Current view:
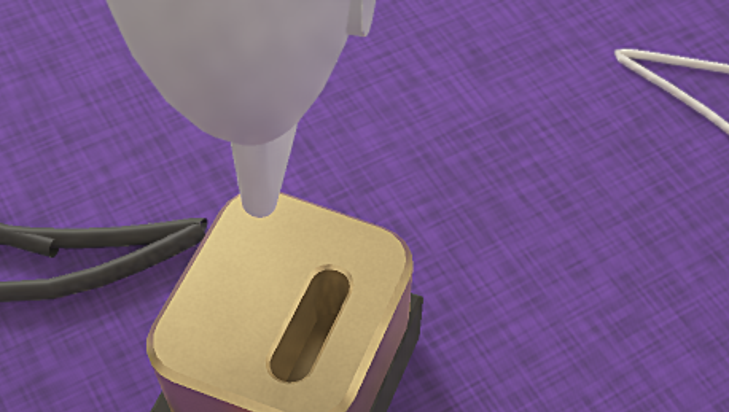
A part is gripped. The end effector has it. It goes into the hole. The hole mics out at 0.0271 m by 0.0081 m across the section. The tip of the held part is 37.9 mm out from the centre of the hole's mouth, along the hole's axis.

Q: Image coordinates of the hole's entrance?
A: (310, 322)
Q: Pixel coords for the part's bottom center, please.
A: (272, 161)
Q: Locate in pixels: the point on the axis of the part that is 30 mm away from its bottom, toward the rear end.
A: (253, 18)
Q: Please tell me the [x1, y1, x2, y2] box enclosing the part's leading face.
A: [241, 107, 300, 218]
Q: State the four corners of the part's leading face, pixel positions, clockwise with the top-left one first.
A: (271, 107), (300, 111), (272, 218), (241, 214)
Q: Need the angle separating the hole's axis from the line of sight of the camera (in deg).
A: 31°
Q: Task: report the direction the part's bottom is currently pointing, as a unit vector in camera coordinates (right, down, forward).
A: [-0.05, 0.45, 0.89]
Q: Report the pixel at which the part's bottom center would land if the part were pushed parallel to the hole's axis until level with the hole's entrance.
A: (288, 285)
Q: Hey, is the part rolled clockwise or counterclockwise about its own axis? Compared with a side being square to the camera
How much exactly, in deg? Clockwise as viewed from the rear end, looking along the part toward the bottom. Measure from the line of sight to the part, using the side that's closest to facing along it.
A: clockwise, 18°
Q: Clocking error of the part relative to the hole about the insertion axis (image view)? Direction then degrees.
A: CCW 13 deg
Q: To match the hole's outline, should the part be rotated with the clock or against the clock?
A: with
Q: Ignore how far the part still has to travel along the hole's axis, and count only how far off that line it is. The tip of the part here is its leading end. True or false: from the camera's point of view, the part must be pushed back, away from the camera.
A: False
